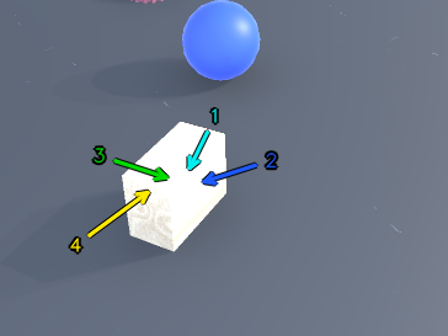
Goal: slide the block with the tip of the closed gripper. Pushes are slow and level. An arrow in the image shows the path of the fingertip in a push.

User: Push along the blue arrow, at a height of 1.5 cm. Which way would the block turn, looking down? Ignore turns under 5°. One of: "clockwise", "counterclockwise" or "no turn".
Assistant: counterclockwise
